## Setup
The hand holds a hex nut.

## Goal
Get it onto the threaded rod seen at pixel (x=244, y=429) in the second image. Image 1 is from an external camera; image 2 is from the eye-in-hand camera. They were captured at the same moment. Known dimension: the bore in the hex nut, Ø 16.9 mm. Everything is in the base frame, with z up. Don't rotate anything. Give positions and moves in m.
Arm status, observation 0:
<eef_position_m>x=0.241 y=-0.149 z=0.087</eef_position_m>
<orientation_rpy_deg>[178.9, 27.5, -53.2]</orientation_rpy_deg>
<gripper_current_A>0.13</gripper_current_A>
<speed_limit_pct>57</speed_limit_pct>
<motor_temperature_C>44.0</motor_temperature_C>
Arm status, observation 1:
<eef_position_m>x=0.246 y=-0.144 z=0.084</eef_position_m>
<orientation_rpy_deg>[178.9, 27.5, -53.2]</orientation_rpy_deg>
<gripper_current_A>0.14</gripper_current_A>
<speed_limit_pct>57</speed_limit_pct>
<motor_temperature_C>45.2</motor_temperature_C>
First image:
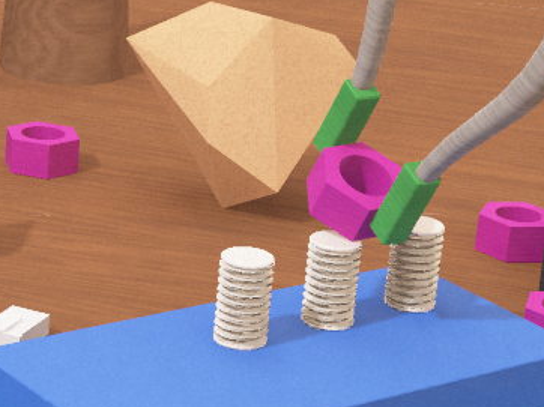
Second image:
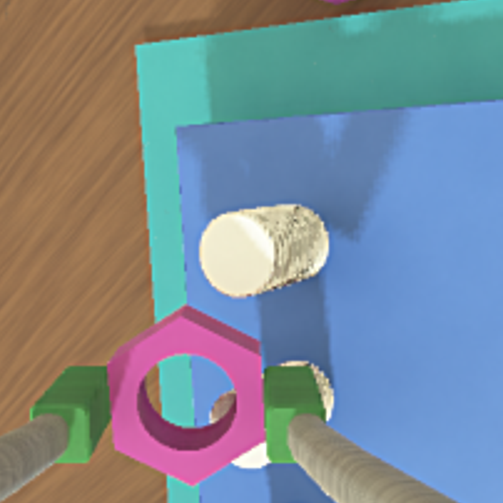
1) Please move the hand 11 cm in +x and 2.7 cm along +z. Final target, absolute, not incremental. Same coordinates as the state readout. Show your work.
Now at x=0.246 y=-0.144 z=0.084
Move by x=0.110 y=0.000 z=0.027
x: 0.246 + 0.110 = 0.356
y: -0.144 + 0.000 = -0.144
z: 0.084 + 0.027 = 0.111
Final answer: x=0.356 y=-0.144 z=0.111
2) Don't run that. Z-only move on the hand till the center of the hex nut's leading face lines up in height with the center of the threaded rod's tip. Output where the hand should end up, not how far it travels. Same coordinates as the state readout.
x=0.246 y=-0.144 z=0.078
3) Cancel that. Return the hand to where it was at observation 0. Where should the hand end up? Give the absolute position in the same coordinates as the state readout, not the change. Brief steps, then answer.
Now at x=0.246 y=-0.144 z=0.084
Move by x=-0.005 y=-0.005 z=0.003
x: 0.246 - 0.005 = 0.241
y: -0.144 - 0.005 = -0.149
z: 0.084 + 0.003 = 0.087
Final answer: x=0.241 y=-0.149 z=0.087
